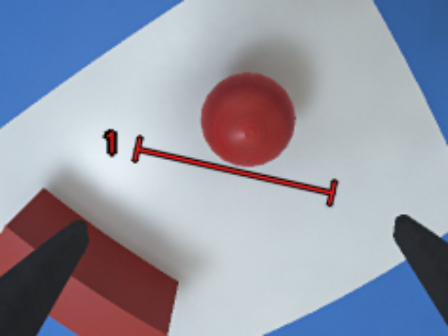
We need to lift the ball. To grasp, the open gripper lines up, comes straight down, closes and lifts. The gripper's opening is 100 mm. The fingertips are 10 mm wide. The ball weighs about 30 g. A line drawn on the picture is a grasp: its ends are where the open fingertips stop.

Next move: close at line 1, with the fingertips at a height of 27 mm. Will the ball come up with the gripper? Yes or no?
No
